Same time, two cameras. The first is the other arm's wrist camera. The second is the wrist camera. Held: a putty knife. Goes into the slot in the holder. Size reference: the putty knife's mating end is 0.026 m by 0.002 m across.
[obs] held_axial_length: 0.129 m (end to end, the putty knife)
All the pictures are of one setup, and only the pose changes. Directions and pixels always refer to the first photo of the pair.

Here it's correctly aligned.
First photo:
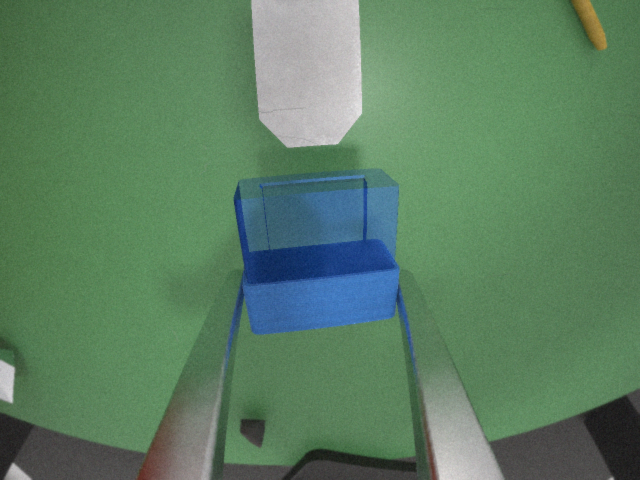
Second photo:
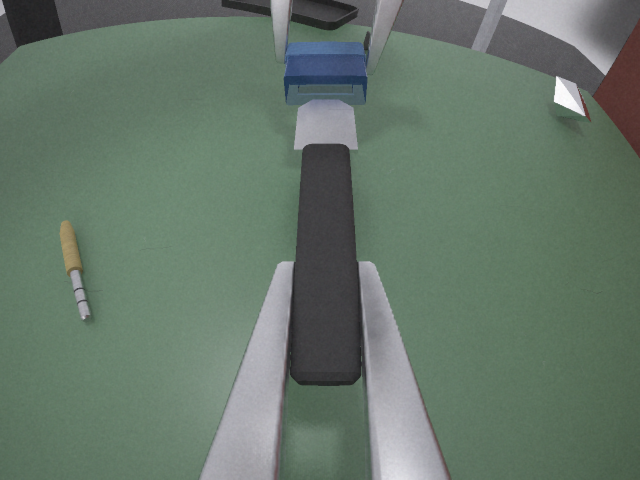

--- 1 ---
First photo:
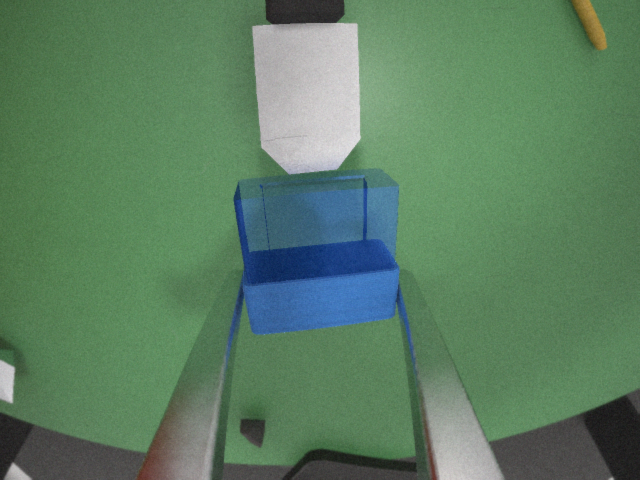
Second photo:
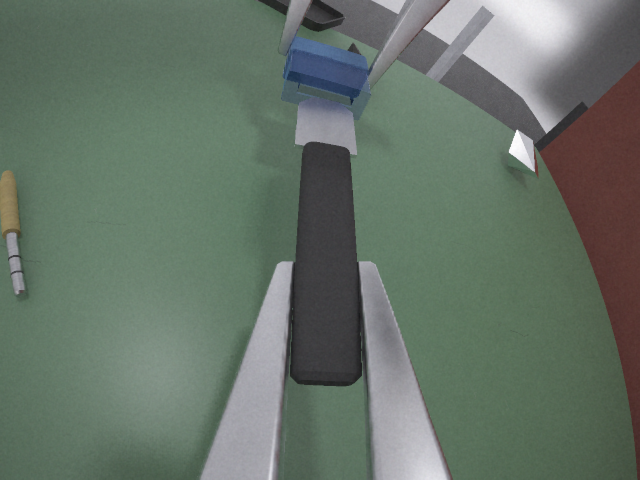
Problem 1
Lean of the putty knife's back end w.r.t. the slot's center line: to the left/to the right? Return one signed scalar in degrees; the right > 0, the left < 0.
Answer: 0
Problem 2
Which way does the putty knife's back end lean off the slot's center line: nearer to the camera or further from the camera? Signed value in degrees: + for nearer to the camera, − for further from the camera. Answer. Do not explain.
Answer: 0
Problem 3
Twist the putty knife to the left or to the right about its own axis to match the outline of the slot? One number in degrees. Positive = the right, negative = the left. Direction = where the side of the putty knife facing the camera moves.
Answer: -5
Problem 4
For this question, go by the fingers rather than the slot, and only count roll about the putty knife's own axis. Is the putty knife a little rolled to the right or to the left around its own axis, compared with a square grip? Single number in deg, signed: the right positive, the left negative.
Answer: -14

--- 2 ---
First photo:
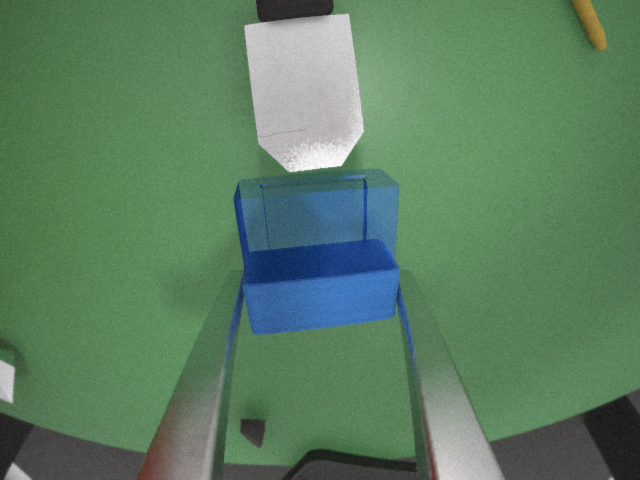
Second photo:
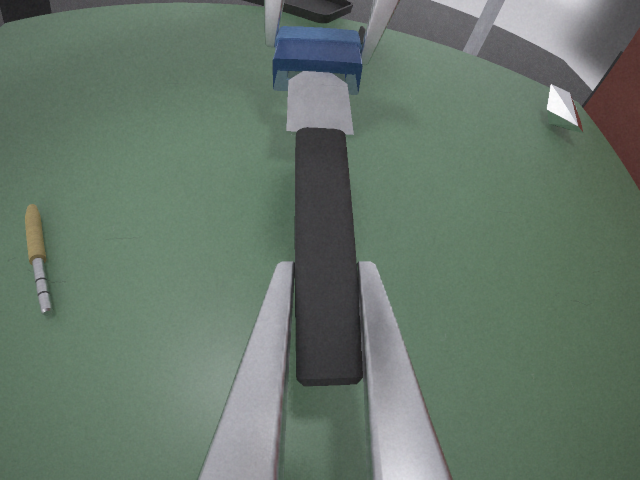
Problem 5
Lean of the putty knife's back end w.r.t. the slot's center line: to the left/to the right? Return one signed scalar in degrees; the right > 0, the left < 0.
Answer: -4
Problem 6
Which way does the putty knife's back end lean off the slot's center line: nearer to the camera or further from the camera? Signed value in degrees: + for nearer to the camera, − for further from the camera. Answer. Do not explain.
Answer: -10
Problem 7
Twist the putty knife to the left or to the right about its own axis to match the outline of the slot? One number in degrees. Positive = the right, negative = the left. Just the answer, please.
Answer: 3
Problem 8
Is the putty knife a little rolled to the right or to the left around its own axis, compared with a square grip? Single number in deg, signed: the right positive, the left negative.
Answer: -8
